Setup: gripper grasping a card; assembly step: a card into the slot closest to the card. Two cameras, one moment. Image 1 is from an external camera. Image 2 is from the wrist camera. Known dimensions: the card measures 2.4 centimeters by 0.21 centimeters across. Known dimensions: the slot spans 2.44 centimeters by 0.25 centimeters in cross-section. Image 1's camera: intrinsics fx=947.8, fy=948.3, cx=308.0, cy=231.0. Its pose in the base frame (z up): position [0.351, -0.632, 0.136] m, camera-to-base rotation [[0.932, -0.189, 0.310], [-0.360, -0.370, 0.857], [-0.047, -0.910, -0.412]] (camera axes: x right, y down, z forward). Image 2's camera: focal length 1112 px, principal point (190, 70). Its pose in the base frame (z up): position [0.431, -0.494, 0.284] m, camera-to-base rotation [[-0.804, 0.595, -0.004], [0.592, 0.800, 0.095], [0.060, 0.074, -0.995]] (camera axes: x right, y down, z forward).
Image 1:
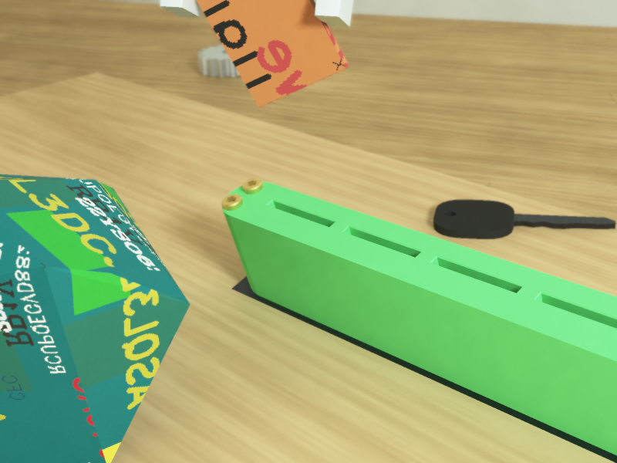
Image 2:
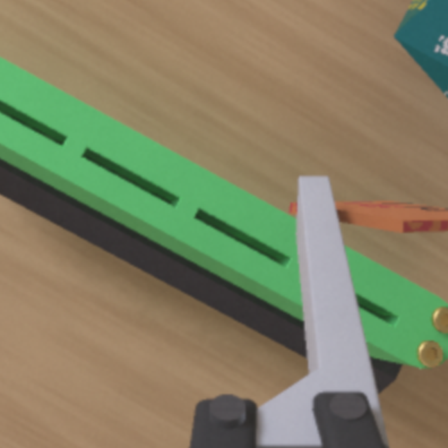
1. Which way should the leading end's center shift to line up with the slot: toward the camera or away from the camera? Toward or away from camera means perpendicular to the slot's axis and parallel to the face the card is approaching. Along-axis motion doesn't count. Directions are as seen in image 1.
away

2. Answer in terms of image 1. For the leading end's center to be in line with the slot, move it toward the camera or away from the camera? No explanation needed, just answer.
away

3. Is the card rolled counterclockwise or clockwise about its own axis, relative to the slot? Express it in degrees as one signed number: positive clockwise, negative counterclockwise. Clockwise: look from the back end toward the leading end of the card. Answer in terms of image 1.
-28

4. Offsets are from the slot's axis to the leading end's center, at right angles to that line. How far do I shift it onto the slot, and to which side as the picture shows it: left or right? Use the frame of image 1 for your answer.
8.6 mm to the right

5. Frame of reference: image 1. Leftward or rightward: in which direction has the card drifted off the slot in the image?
Leftward

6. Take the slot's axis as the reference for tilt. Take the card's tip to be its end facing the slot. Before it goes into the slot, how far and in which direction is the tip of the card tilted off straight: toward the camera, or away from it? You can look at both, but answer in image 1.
14° toward the camera

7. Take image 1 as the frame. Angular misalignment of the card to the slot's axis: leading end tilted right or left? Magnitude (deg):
right, 14°
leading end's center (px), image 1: (303, 87)
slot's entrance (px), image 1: (380, 240)
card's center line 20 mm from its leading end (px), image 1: (258, 8)
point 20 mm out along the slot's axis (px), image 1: (364, 177)
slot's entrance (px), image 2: (242, 238)
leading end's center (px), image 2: (341, 206)
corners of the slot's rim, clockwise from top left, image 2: (199, 208), (290, 258), (286, 267), (194, 217)
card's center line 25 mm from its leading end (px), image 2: (430, 220)
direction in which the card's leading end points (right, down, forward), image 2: [-0.49, 0.01, 0.87]
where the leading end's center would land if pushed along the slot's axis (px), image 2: (273, 217)
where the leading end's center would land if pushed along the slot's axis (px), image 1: (349, 253)
